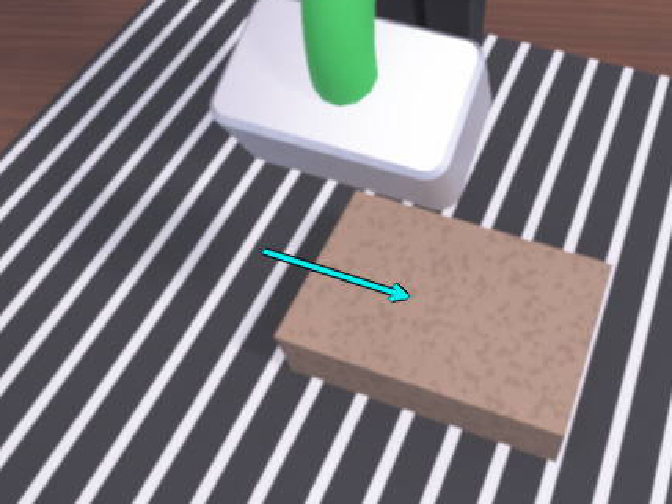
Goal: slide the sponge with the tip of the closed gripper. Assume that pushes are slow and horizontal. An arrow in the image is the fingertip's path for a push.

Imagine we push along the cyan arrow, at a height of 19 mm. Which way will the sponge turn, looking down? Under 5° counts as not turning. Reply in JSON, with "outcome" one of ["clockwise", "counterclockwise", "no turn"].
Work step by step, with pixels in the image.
The push goes from (265, 251) to (405, 296).
In the image, it goes mostly right.
The center of mass is at (450, 318). Projected to the push's height, it's at (449, 311).
The push's line passes through the center of mass.
Pushing right, through the center of mass, slides it with almost no turn.
Answer: {"outcome": "no turn"}
